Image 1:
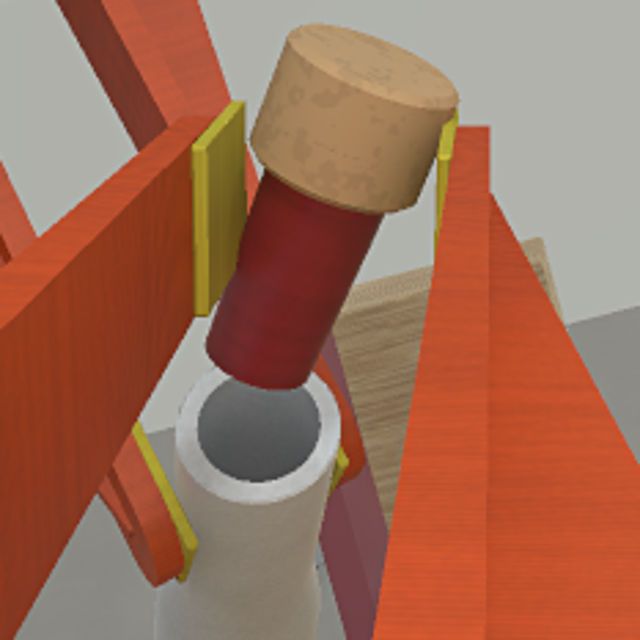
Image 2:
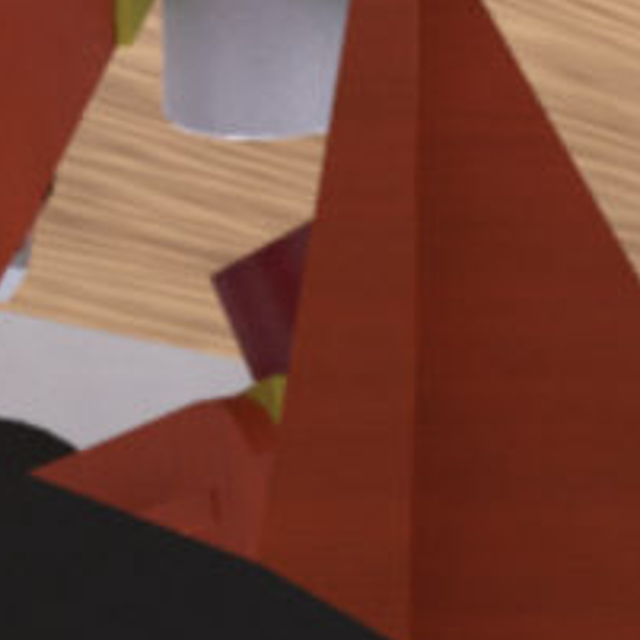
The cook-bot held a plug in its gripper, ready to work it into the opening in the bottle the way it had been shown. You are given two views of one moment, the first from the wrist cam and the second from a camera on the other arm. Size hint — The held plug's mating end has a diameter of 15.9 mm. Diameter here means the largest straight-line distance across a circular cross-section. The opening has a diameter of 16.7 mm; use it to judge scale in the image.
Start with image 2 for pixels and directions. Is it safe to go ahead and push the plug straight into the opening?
Not yet. Swing the plug's tail end 25 deg to the left and 21 deg away from the viewer, pivoting on its tip. Shift the plug 2 mm away from the viewer. Then guide it straight in.
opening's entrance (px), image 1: [259, 424]
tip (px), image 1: [258, 357]
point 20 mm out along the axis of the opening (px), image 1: [268, 348]
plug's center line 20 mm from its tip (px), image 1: [311, 224]
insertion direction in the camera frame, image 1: [-0.22, 0.67, 0.71]
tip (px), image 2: [268, 243]
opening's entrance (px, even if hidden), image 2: [267, 108]
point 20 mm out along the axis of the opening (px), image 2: [270, 286]
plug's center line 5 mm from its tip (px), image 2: [289, 285]
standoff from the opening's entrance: 14 mm
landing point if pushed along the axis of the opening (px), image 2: [266, 114]
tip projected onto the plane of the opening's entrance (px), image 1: [252, 410]
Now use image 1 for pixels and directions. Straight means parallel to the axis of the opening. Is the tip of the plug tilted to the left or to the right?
The tip is tilted to the left.
